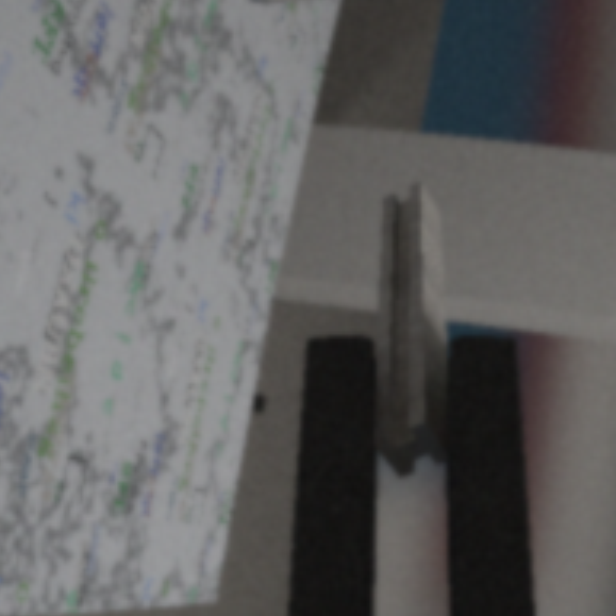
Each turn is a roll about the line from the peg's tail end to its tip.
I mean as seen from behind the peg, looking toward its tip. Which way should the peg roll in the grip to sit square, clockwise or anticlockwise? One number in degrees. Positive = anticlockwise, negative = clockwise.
-28
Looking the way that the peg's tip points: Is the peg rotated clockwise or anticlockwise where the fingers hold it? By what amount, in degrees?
Anticlockwise, 28°
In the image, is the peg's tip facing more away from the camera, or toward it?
Away
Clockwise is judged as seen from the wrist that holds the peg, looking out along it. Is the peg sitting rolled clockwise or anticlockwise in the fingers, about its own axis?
Anticlockwise
